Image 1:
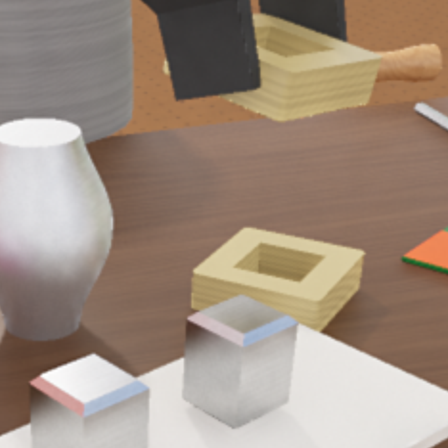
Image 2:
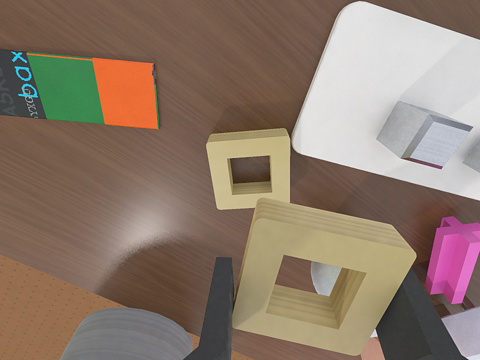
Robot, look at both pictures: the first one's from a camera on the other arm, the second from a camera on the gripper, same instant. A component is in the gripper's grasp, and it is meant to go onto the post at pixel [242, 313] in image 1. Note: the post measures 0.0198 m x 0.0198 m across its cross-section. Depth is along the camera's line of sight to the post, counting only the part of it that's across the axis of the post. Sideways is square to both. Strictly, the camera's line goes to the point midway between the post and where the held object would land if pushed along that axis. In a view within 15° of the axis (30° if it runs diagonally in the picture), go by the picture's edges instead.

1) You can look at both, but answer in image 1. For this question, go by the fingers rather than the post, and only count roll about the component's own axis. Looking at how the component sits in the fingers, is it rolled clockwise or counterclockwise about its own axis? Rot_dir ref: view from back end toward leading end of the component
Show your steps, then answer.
Across its leading end, its midline runs from [208, 64] to [327, 112]
Square in the fingers, that would run from [201, 66] to [334, 110]
So it's rolled about 10° clockwise
So: Clockwise
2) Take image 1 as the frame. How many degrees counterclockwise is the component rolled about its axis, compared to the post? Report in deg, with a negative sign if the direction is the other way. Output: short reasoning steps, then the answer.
Across its leading end, its midline runs from [208, 64] to [327, 112]
Matched to the post, that would run from [213, 63] to [323, 113]
So it's rolled about 5° counterclockwise
So: 5
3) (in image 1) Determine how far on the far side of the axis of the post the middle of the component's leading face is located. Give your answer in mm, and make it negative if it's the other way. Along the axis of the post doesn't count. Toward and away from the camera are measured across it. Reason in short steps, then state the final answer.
Image 1: leading end at [265, 87], post at [242, 313]
Image 2: leading end at [306, 264], post at [438, 145]
Let g be the gap along the axis, d the offset away from image 1's camera, and s the offset to the right in image 1
s ≈ 0.5 mm
In image 1 it looks 62.1 mm out along the axis: 0.9 g + 0.44 d = 62.1
In image 2 it looks 50.2 mm across the axis (down is positive): 0.8 d - 0.61 s = 50.2
Solving: g = 38.1 mm, d = 63.1 mm
So: 63.1
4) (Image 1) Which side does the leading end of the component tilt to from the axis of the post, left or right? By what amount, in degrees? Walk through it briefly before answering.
Leading end at [265, 87]
10 mm back along its center line: [275, 50]
If it were straight, that would be at [269, 49]
The difference has a component of 5.8 px right
At about 3.73 px/mm, that's 5.8 / 3.73 = 1.6 mm
Its back end leans asin(1.6 / 10) = 9° that way, so its leading end points left
So: Left, 9°
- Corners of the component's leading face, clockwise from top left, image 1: [159, 71], [254, 57], [370, 103], [279, 122]
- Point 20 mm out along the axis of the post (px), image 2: [478, 167]
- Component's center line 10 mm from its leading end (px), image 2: [311, 287]
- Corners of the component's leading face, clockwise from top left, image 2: [257, 195], [395, 225], [347, 321], [234, 296]
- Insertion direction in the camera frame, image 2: [0.03, -0.50, 0.87]
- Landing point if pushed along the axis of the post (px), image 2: [290, 200]
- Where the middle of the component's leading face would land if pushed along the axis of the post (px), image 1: [253, 218]
